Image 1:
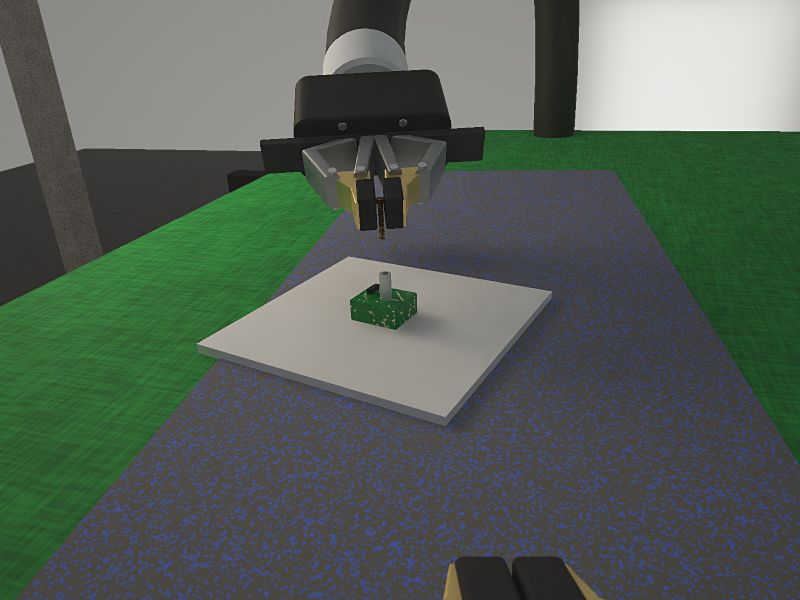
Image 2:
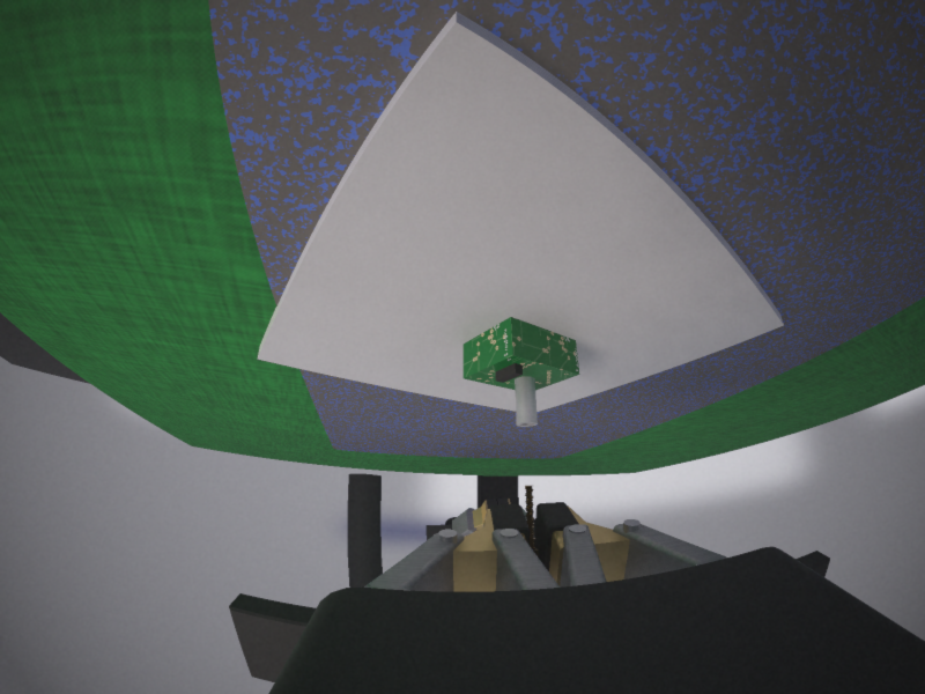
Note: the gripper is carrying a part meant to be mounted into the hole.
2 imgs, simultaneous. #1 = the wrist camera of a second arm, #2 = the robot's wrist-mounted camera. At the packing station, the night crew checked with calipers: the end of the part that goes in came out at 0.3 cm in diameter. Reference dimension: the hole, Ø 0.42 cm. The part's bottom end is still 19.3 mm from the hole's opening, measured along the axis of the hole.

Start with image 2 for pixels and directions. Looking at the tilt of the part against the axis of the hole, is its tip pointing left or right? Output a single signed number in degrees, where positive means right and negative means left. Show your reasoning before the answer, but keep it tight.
Tip at (528, 485)
10 mm back along its center line: (529, 517)
If it were straight, that would be at (529, 517)
The difference has a component of 0.0 px left
At about 3.32 px/mm, that's 0.0 / 3.32 = 0.0 mm
Its rear end leans asin(0.0 / 10) = 0° that way
So: 0
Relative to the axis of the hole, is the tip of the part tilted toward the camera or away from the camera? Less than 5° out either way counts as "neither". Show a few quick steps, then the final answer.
If it were straight, the part would be seen about 87° from end-on
It's seen about 87° from end-on
Its rear end leans 87 - 87 = 0°
So: neither
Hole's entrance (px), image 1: (384, 273)
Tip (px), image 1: (382, 239)
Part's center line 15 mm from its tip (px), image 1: (380, 212)
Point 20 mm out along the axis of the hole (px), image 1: (382, 238)
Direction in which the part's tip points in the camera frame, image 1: [0.04, 0.91, 0.42]
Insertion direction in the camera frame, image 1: [0.04, 0.91, 0.42]
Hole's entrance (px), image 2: (527, 424)
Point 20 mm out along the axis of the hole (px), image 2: (529, 487)
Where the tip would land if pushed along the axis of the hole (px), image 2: (526, 424)
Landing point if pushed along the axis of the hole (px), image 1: (384, 273)
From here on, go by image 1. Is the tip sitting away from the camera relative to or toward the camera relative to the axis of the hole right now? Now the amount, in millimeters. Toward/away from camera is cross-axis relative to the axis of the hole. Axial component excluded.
0.6 mm away
